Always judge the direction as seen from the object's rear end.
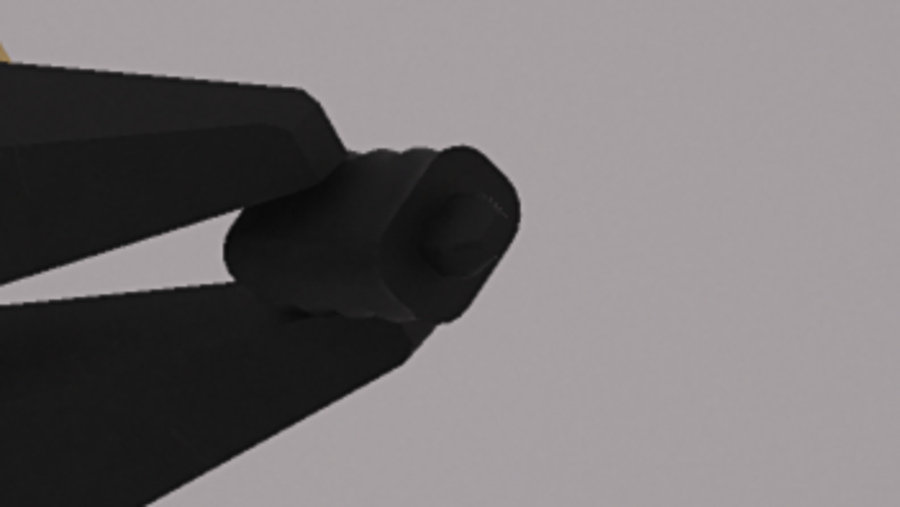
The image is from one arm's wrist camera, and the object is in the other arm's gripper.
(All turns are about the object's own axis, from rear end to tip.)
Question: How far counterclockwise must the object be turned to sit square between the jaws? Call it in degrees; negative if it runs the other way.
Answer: 17
